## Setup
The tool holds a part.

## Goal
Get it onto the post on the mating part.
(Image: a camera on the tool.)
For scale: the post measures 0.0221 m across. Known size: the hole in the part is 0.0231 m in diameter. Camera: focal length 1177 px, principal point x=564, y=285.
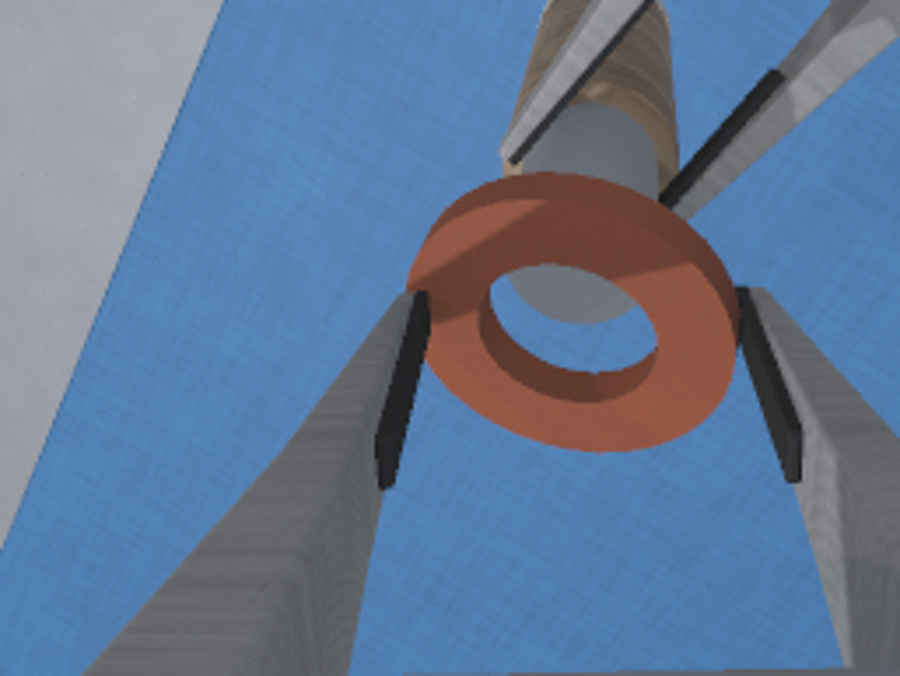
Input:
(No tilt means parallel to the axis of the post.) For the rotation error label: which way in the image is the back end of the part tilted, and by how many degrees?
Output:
Left, 9°

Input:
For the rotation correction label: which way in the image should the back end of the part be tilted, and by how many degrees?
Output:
Right, 9°

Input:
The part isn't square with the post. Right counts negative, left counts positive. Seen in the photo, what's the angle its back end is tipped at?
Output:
9°

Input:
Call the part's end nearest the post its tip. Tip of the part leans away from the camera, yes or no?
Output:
No

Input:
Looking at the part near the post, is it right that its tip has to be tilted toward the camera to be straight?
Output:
No
